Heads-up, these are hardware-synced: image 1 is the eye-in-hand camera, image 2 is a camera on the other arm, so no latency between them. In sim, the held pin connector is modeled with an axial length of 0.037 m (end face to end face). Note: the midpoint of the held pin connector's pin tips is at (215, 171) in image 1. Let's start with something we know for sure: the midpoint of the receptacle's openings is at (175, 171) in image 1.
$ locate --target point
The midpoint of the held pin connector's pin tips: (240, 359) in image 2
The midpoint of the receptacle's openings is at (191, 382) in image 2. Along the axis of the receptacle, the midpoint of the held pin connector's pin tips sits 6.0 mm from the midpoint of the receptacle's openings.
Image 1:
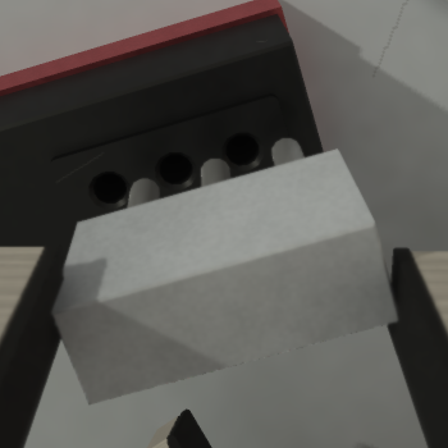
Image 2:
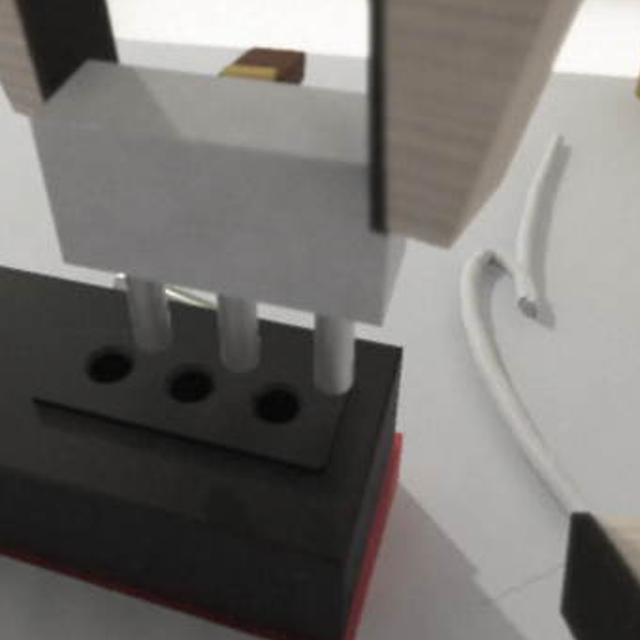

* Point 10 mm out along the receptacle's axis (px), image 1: (174, 199)
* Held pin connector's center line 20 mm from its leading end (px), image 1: (220, 237)
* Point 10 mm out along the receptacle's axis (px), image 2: (184, 329)
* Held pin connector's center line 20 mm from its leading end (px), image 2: (231, 236)
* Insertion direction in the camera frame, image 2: [0.06, 0.77, 0.63]
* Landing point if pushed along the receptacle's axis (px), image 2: (243, 390)
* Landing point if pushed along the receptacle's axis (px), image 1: (214, 156)

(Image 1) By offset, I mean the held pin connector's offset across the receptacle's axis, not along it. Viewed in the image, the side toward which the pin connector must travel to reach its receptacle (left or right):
Left

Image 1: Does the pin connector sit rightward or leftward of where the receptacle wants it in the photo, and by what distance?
Rightward, 6.6 mm

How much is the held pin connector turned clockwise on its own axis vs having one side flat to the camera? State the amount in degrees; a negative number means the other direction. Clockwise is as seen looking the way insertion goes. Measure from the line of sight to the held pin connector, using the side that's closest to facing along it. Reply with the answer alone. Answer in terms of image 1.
-12

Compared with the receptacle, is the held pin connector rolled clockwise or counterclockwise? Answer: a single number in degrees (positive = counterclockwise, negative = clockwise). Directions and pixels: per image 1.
0

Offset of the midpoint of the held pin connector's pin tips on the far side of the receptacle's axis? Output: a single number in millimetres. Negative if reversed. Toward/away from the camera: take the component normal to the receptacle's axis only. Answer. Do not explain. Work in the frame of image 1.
-2.7

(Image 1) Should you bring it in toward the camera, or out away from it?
Out away from it

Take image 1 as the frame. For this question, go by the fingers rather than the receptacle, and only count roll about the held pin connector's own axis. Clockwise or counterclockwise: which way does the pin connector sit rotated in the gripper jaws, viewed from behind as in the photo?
Counterclockwise

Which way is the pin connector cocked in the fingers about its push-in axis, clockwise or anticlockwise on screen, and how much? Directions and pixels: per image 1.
anticlockwise, 16°
